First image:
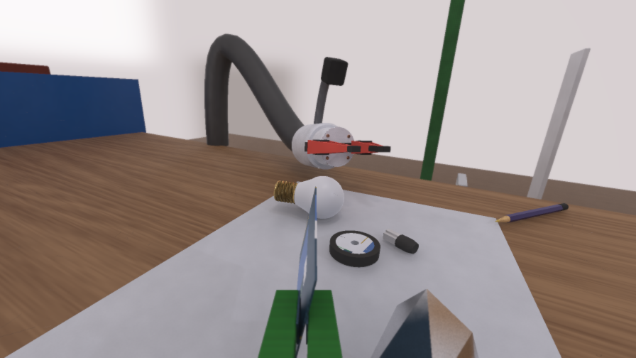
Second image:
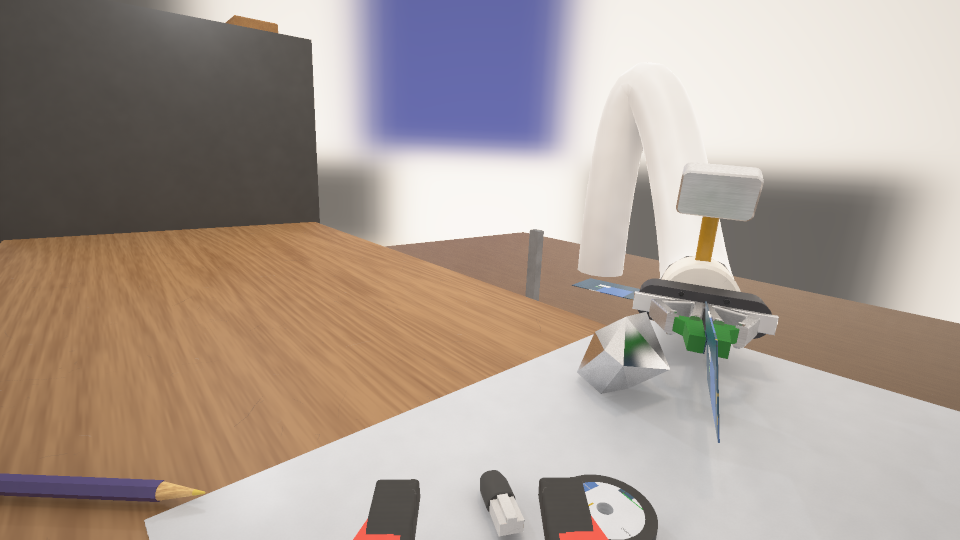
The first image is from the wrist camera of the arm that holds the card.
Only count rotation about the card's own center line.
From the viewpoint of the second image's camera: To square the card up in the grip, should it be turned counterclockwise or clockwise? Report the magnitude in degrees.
clockwise, 11 degrees

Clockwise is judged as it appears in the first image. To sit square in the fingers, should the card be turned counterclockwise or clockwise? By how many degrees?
counterclockwise, 11 degrees
